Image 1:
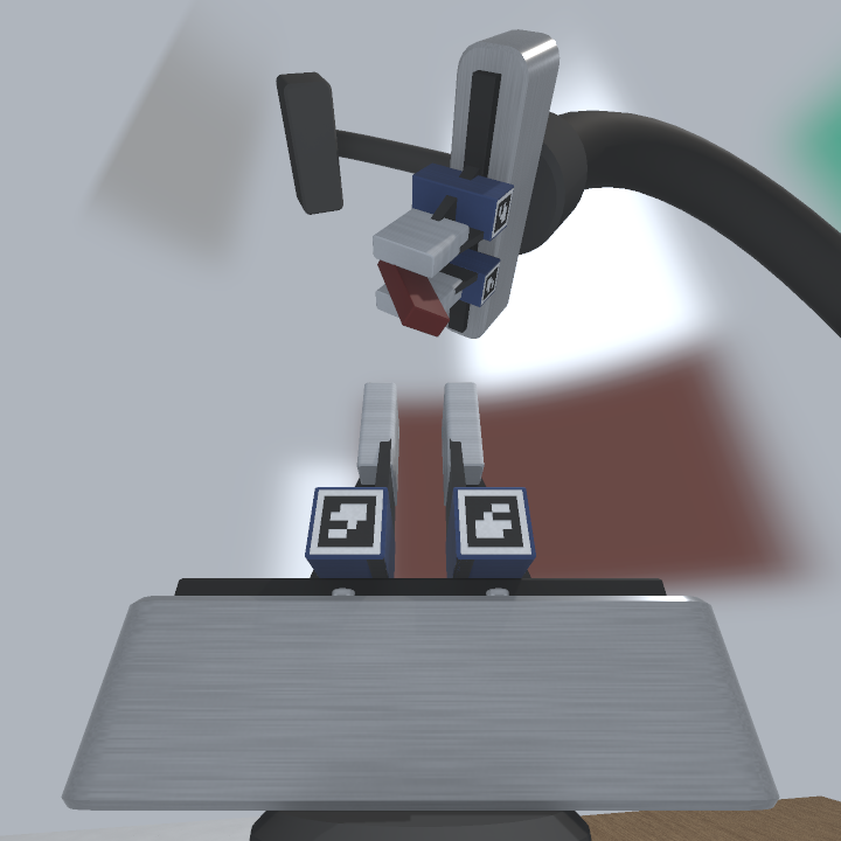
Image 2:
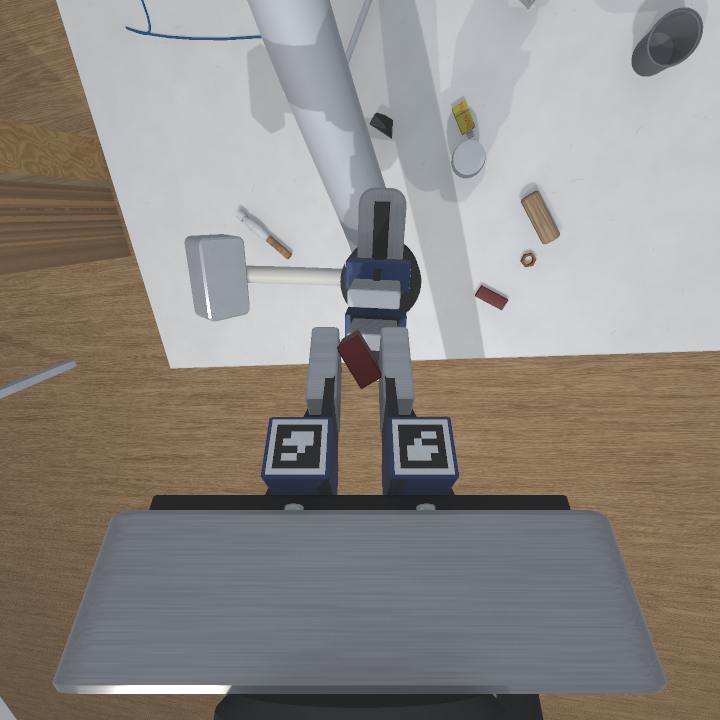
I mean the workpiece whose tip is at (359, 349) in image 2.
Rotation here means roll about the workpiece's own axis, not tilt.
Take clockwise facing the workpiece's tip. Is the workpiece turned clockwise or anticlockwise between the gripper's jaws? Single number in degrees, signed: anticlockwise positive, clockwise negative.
-31

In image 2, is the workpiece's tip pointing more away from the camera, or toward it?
Away

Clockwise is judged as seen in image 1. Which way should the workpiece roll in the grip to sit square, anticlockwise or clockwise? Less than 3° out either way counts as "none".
Anticlockwise

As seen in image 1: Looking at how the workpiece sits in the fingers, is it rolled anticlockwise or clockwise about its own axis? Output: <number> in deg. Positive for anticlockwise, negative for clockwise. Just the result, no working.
-31
